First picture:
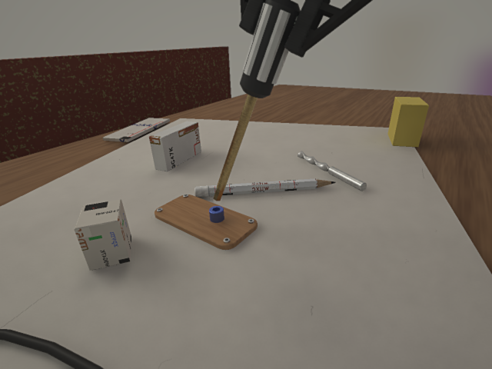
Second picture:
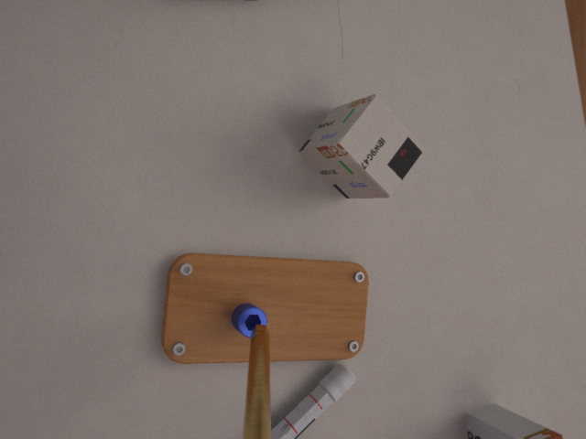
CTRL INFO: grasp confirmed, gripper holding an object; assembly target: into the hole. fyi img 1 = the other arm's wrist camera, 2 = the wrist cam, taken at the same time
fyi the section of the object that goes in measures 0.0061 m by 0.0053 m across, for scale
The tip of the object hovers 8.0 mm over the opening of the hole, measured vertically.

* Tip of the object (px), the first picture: [216, 198]
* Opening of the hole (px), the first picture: [216, 209]
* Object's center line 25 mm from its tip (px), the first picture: [226, 170]
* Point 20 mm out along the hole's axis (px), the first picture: [213, 184]
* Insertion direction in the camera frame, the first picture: [0.03, 0.88, 0.47]
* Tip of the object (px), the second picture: [260, 332]
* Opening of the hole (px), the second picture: [253, 322]
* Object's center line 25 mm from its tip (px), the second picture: [259, 362]
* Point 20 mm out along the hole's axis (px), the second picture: [274, 336]
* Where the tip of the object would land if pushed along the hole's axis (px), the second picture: [252, 326]
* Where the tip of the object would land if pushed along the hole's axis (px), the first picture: [217, 208]
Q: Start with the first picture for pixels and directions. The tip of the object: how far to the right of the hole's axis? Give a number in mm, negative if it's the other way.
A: 1.1
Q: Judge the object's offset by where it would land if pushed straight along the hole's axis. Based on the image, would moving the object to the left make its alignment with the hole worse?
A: No
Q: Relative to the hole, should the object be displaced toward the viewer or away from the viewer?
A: Toward the viewer
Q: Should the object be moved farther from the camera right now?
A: No
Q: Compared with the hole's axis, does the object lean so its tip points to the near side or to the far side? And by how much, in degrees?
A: 9.0° to the far side
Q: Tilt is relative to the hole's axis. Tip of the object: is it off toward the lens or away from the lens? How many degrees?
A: Away from the lens, 9.0°
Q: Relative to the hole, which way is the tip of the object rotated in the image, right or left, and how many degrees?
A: Left, 19.7 degrees
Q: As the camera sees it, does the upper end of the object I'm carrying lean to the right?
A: Yes
